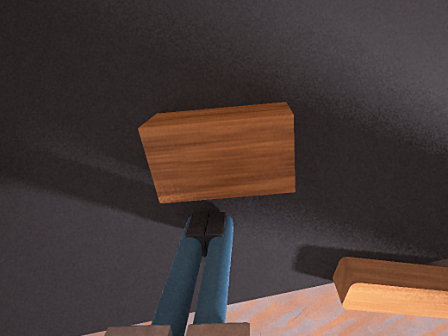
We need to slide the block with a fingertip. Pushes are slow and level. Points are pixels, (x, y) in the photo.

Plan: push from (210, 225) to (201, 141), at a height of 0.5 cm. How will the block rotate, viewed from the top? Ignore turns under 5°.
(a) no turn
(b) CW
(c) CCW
b
